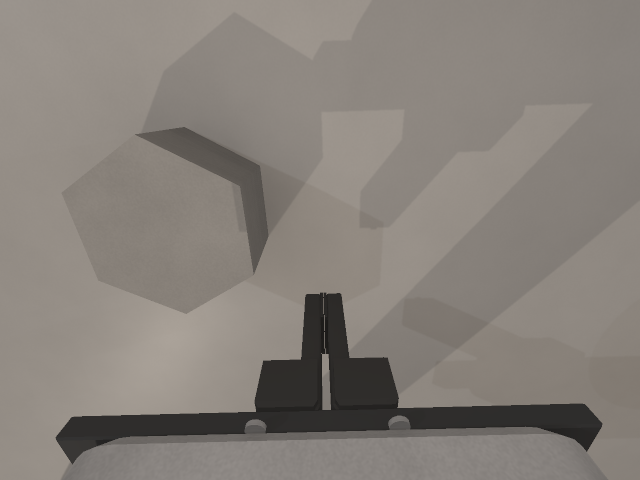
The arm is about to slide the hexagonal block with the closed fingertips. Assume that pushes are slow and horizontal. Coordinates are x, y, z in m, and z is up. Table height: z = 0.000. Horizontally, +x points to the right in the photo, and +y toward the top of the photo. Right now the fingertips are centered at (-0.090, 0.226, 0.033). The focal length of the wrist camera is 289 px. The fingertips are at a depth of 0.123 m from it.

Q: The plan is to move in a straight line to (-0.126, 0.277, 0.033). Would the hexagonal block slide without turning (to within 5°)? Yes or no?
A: No

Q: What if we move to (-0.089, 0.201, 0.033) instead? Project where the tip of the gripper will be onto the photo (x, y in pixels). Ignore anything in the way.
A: (324, 353)

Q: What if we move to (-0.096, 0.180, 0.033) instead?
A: (310, 385)

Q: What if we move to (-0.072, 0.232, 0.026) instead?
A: (363, 288)

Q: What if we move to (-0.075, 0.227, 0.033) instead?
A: (357, 307)
